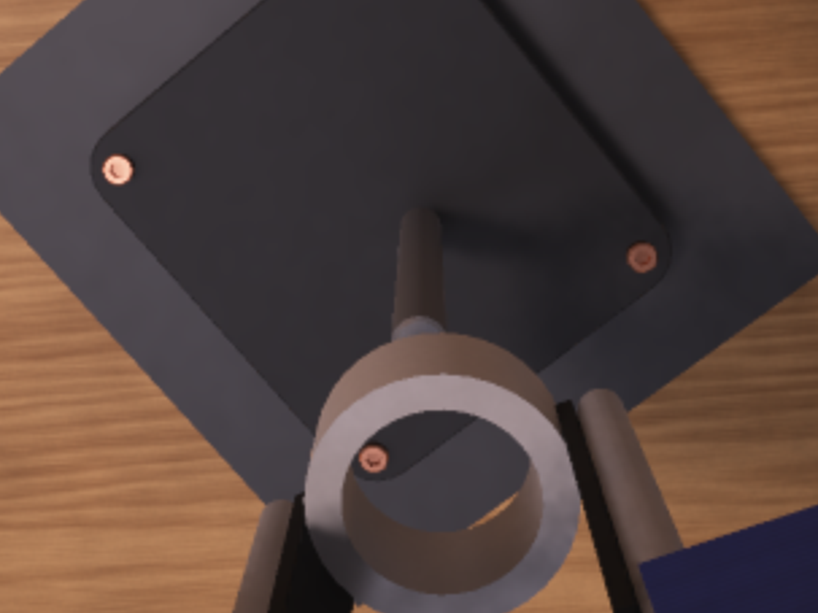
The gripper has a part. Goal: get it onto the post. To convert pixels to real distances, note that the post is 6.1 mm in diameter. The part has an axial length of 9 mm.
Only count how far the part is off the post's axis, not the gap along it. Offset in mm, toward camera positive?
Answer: -4 mm
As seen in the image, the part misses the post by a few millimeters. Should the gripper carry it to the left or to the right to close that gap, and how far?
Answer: To the left, 2 mm
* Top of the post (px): (419, 345)
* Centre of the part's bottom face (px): (440, 449)
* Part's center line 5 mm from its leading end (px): (441, 479)
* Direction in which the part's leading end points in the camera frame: [0.03, -0.17, 0.98]
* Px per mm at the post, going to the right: 9.4
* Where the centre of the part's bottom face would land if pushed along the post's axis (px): (437, 378)
